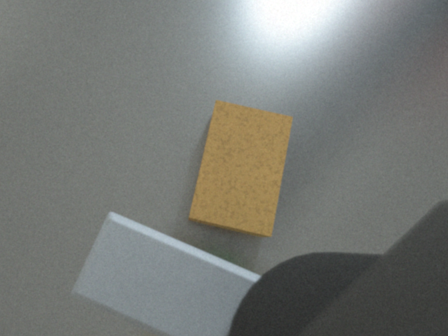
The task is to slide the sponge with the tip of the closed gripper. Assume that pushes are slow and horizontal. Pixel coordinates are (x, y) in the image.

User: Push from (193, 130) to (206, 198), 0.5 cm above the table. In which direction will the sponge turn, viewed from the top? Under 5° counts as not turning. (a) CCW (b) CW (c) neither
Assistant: a
